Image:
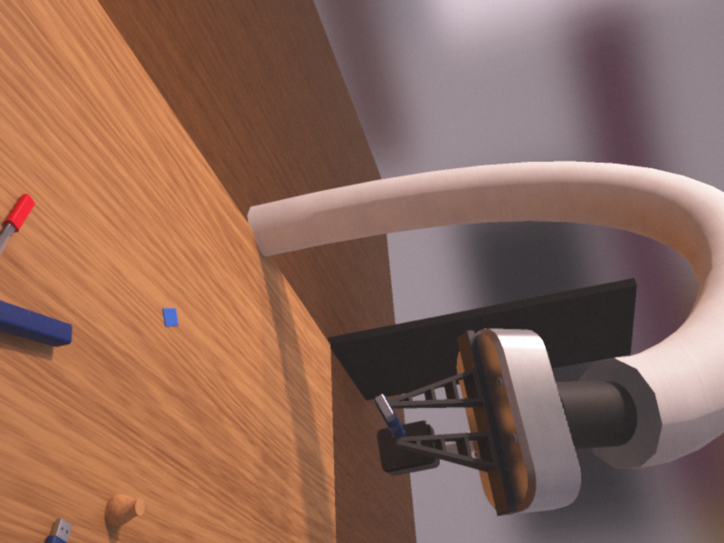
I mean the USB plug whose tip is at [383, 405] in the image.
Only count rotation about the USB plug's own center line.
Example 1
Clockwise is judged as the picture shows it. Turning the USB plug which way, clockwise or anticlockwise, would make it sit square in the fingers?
Clockwise
